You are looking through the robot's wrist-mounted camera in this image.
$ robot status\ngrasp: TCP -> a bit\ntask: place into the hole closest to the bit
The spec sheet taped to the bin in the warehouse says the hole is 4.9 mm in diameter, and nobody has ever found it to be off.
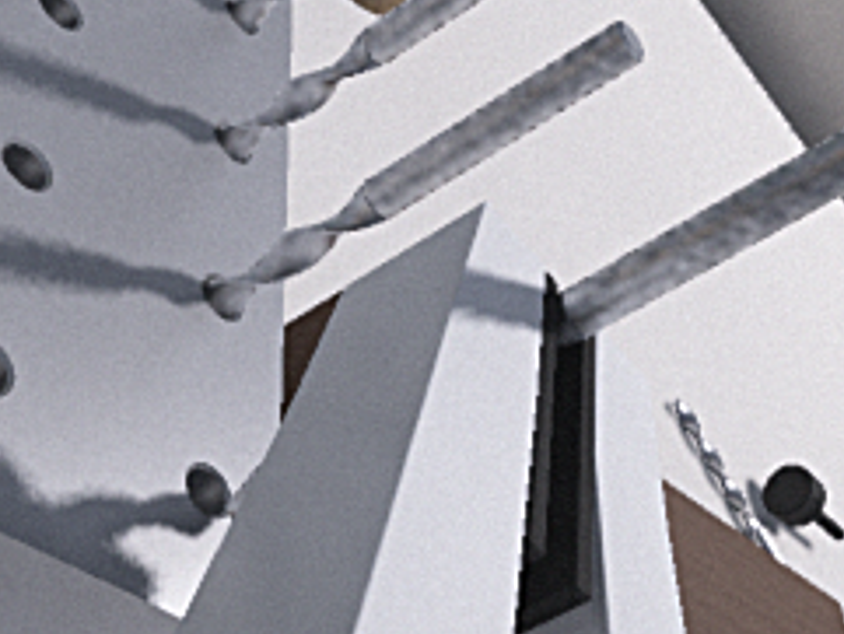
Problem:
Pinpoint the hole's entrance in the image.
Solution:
[209, 490]
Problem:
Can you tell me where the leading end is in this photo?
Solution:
[238, 504]
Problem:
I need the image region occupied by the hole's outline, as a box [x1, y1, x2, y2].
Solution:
[188, 466, 228, 515]
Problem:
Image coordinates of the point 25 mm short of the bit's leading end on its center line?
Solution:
[453, 382]
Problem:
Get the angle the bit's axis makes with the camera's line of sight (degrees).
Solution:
54
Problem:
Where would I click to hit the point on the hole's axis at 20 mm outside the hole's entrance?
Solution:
[376, 394]
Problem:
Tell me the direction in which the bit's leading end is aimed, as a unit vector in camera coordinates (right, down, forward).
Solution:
[-0.83, 0.47, 0.31]
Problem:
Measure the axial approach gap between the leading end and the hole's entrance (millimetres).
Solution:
2
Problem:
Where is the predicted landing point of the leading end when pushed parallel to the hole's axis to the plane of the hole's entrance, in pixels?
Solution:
[220, 514]
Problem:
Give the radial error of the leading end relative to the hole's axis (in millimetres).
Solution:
2
